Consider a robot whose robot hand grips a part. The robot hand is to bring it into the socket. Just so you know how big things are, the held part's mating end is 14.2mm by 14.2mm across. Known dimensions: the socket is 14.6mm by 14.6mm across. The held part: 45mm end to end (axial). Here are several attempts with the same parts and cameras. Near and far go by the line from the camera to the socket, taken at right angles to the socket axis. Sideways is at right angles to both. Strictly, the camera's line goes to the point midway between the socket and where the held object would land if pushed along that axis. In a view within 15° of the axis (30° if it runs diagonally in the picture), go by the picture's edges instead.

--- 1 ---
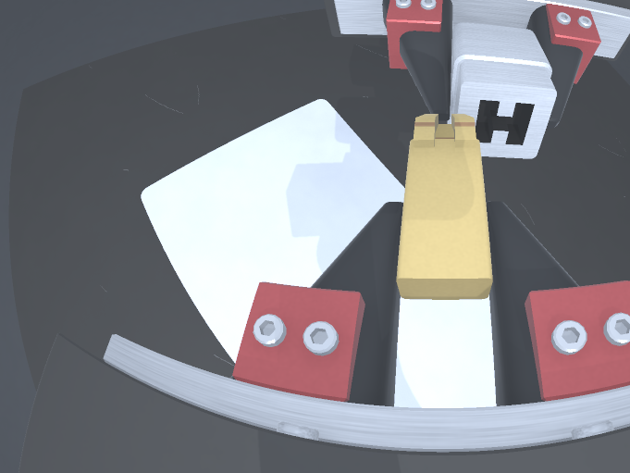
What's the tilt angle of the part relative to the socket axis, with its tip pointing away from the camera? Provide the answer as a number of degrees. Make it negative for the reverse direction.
0

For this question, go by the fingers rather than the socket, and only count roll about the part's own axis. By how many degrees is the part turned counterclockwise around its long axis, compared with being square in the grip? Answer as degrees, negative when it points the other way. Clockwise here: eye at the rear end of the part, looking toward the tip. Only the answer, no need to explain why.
0
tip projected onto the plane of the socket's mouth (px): (444, 123)

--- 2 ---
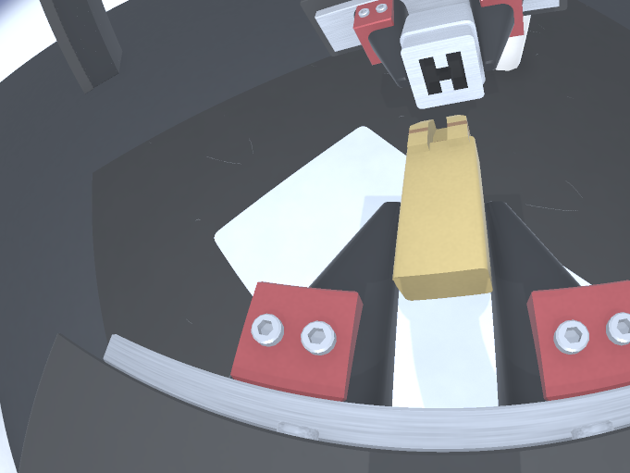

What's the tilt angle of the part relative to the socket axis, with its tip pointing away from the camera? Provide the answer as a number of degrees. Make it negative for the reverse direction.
0

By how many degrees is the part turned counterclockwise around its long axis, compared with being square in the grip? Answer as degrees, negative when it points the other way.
12

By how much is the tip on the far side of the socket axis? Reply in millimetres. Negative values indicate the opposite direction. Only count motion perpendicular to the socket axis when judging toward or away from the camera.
-0.2
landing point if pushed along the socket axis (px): (443, 73)

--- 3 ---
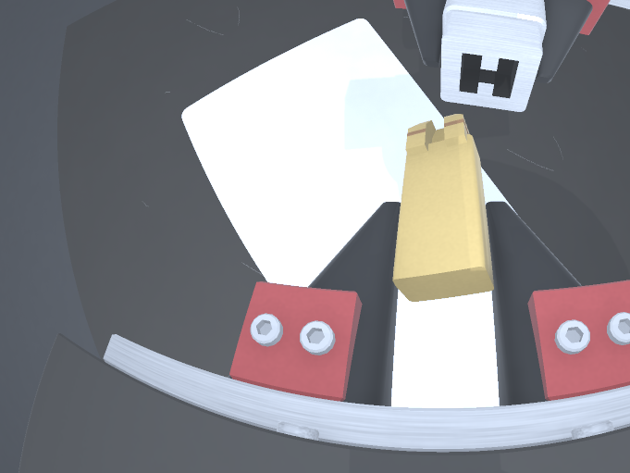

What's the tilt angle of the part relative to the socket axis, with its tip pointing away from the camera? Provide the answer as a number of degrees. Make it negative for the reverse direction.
18

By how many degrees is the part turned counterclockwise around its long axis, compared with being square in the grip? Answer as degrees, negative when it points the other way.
17

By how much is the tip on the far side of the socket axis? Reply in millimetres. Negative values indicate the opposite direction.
10.0
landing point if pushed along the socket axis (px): (451, 95)

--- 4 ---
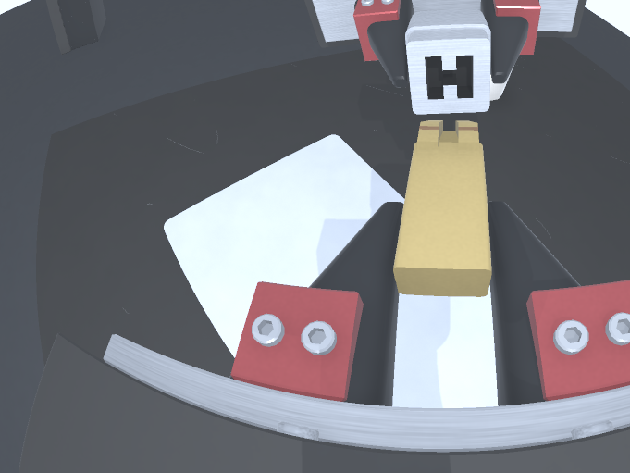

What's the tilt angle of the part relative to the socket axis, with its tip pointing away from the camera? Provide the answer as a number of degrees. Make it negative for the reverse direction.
-2

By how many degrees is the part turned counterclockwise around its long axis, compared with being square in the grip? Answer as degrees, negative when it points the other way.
0

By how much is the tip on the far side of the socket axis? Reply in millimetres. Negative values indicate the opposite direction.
7.7
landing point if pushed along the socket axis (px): (448, 99)

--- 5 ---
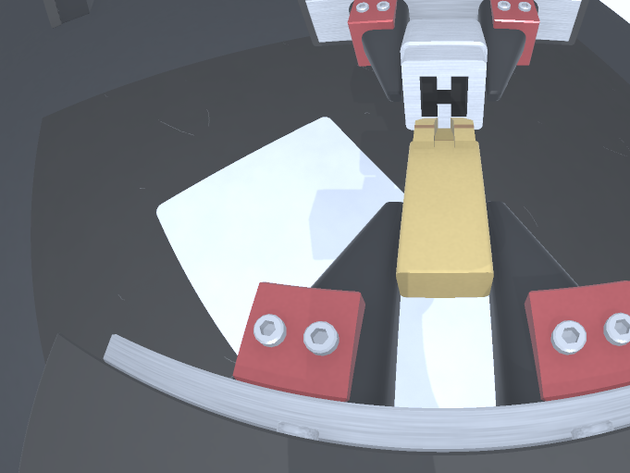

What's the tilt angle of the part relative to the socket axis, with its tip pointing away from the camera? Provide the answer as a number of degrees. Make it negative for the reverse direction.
0

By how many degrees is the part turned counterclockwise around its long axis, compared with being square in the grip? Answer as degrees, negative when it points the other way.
0

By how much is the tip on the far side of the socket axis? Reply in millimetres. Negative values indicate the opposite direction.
0.0
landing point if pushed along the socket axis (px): (444, 97)

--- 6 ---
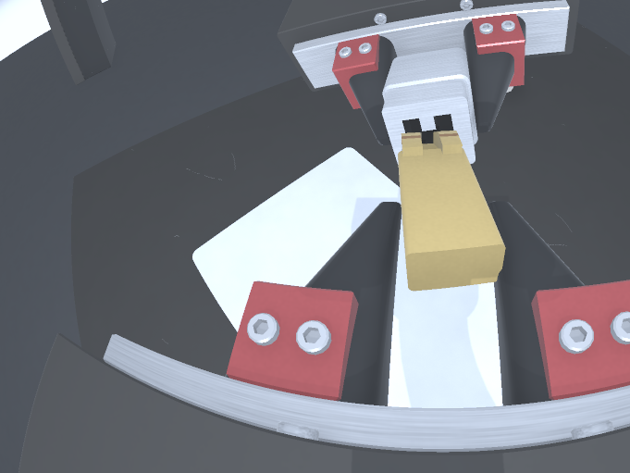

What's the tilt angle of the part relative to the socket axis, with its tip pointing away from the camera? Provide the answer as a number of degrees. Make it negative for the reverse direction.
11

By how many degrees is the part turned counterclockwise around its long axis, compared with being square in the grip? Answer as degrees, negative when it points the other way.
-1

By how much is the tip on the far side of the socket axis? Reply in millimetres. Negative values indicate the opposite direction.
-3.4
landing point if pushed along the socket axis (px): (429, 127)

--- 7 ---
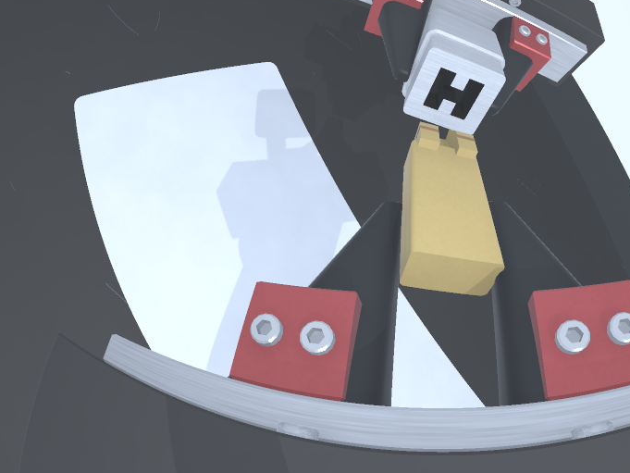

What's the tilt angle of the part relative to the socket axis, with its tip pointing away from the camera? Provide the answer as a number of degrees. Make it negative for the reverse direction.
9

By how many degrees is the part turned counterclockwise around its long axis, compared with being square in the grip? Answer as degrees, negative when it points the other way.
-18

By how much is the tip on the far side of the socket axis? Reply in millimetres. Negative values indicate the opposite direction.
3.7
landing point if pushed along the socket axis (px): (438, 104)

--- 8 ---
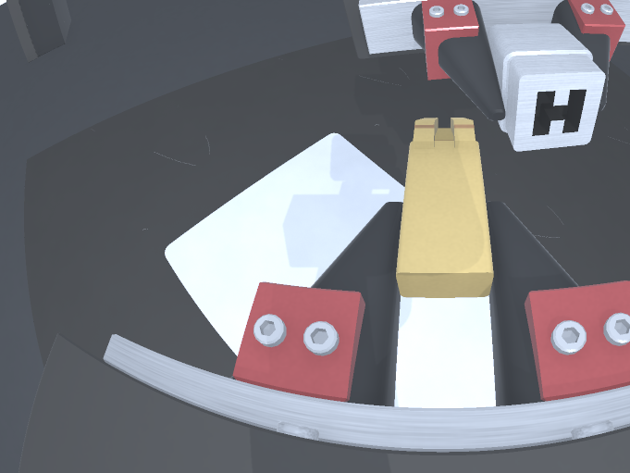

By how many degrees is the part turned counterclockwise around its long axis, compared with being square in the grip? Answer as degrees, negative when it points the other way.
0
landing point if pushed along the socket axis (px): (443, 130)
